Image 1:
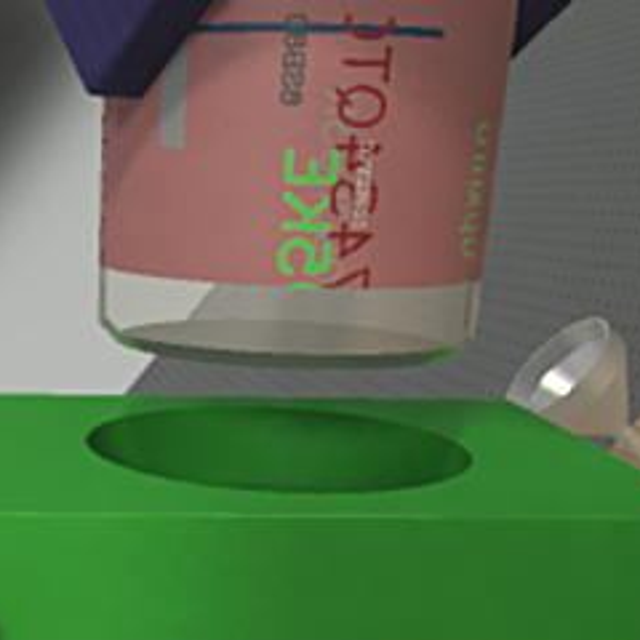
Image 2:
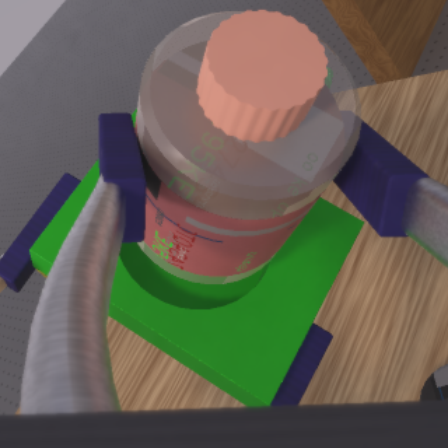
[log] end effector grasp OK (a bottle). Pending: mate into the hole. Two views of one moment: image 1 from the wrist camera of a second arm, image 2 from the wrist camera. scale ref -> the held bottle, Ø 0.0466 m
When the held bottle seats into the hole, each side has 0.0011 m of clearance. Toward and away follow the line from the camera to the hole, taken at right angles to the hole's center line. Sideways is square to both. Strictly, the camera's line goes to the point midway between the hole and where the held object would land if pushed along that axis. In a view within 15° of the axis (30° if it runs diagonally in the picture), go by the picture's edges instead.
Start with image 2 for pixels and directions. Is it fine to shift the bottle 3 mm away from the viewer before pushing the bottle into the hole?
Not yet. That move goes the wrong way. Shift the bottle 3 mm toward the viewer. Then push it straight in.
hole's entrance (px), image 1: (275, 443)
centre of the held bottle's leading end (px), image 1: (280, 341)
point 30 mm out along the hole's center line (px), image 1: (294, 197)
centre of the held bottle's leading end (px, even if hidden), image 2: (205, 208)
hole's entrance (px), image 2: (194, 230)
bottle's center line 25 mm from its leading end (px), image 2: (221, 169)
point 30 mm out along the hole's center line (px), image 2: (210, 189)
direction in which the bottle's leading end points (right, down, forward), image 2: [-0.04, 0.43, 0.90]
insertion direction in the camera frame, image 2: [-0.04, 0.43, 0.90]
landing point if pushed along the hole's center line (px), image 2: (199, 224)
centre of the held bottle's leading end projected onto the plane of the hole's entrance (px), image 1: (273, 439)
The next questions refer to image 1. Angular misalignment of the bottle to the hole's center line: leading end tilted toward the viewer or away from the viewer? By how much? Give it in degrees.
0.1 degrees toward
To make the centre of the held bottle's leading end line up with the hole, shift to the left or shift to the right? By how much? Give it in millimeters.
0 mm
